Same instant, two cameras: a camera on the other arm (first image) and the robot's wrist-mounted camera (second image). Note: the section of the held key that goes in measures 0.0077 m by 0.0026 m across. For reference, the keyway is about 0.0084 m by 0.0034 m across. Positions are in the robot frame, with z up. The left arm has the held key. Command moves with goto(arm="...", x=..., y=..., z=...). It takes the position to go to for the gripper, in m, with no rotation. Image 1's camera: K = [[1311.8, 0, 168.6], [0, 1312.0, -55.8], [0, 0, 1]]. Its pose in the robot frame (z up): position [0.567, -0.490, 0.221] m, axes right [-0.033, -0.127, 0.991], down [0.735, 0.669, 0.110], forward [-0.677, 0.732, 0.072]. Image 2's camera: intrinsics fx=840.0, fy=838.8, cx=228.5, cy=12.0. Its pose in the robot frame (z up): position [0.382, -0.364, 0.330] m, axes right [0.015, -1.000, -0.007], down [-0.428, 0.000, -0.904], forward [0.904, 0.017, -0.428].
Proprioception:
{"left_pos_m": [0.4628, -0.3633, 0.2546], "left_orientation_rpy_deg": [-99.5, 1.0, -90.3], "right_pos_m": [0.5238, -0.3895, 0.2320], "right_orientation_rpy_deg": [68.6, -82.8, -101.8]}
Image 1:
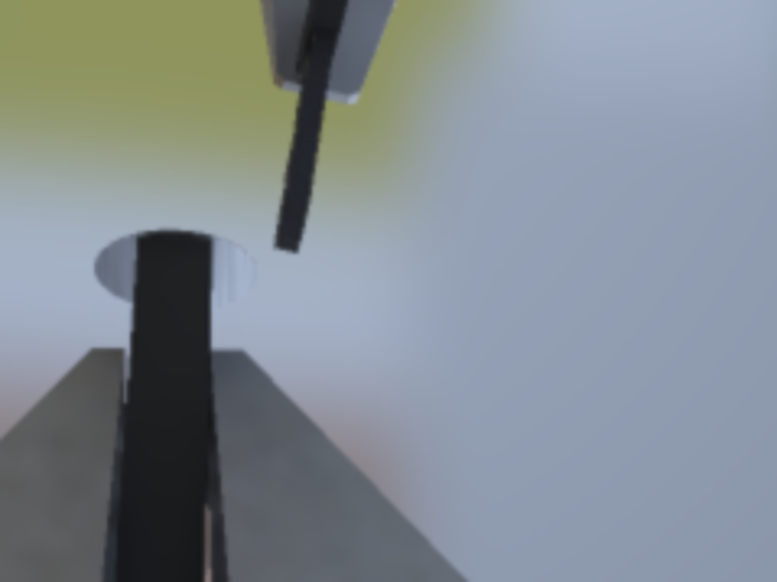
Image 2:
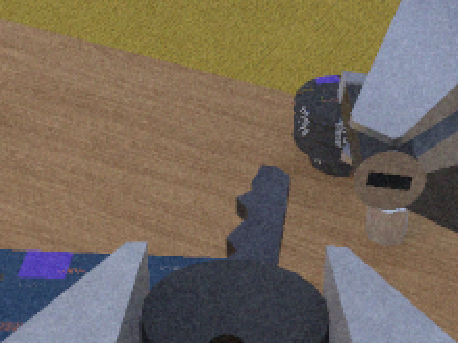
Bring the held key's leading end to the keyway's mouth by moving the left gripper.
goto(arm="left", x=0.4804, y=-0.3871, z=0.2400)
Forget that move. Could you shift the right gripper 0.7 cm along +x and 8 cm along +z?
goto(arm="right", x=0.5308, y=-0.3895, z=0.3120)
